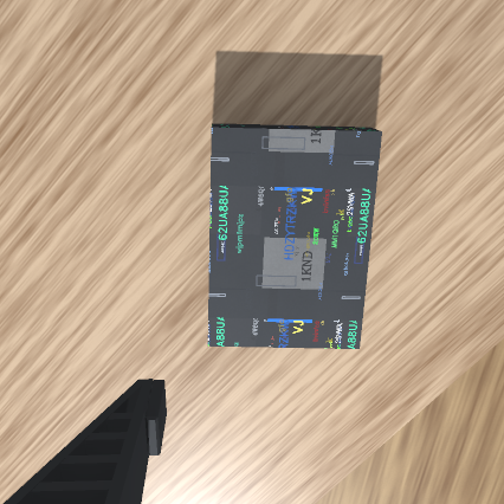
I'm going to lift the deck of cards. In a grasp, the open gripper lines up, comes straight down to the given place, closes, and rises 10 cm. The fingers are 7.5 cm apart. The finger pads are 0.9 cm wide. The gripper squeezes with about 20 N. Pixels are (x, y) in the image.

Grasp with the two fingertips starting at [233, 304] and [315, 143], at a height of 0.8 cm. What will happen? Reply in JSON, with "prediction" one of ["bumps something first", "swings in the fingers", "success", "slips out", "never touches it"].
{"prediction": "bumps something first"}
